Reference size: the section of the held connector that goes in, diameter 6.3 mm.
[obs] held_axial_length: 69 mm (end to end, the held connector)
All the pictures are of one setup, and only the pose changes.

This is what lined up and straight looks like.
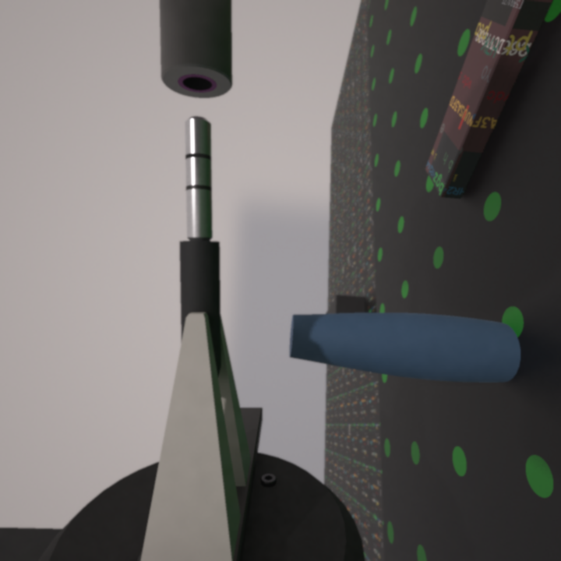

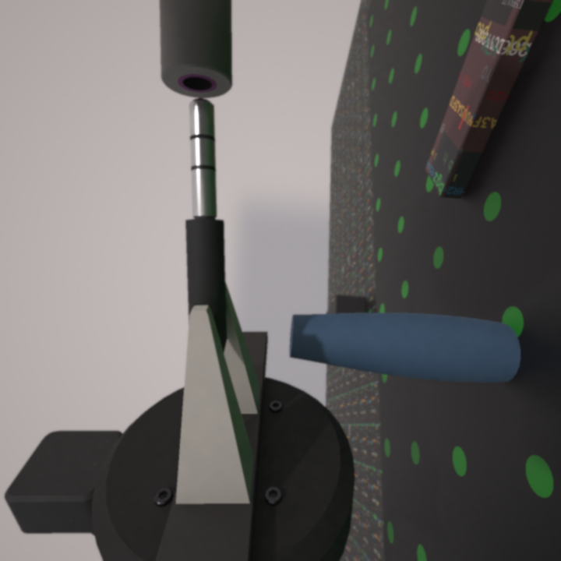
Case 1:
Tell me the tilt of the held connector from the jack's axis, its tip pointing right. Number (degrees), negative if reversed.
-1

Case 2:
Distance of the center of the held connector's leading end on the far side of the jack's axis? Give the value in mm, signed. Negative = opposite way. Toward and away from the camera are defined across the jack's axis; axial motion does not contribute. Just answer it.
+3.2

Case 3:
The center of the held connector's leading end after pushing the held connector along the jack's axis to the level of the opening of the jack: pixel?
(201, 90)

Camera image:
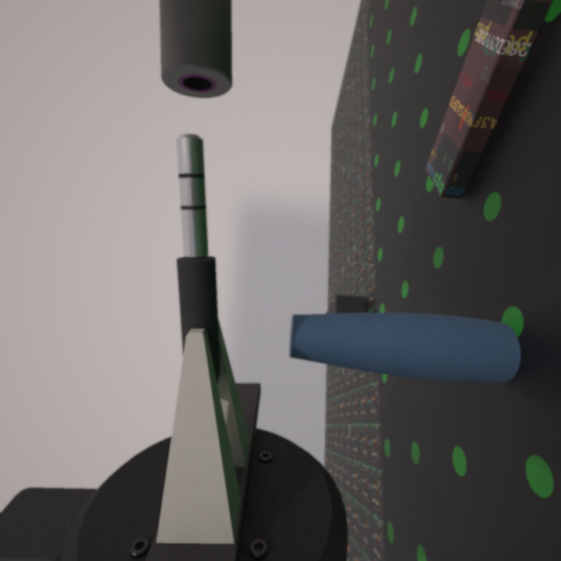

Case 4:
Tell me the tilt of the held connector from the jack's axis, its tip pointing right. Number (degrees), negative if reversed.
-2

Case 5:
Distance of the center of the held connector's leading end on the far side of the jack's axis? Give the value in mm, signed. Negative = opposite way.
-2.2

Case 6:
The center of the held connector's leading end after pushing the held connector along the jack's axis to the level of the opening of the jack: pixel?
(188, 78)
